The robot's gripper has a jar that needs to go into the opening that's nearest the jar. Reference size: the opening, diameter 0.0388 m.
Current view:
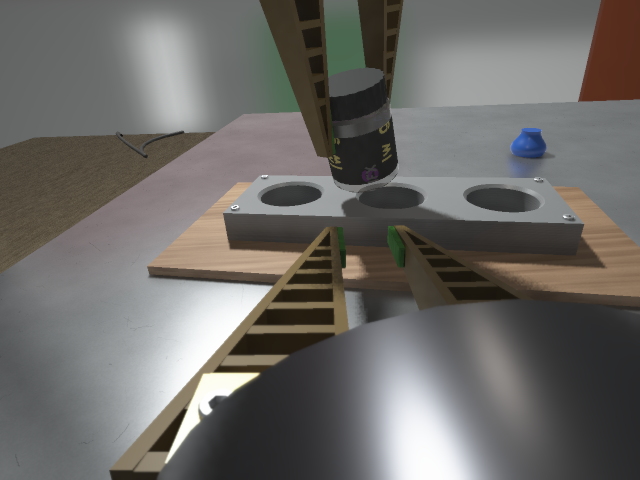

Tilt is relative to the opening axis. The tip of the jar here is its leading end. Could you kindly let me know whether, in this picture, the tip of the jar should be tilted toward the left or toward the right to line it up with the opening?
The tip should be tilted toward the left.
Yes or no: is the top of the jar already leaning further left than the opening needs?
yes
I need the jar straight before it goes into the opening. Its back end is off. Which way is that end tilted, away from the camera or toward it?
Toward the camera.
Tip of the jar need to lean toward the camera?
Yes
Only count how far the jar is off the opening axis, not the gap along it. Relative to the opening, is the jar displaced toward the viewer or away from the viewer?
Toward the viewer
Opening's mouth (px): (391, 194)
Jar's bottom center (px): (366, 175)
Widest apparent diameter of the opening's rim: 65 px
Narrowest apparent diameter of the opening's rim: 24 px
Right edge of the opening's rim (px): (424, 194)
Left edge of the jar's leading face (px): (337, 179)
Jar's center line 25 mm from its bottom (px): (358, 136)
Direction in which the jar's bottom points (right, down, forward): [0.24, 0.76, 0.61]
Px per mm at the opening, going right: 1.7
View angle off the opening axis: 68°
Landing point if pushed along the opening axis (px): (366, 199)
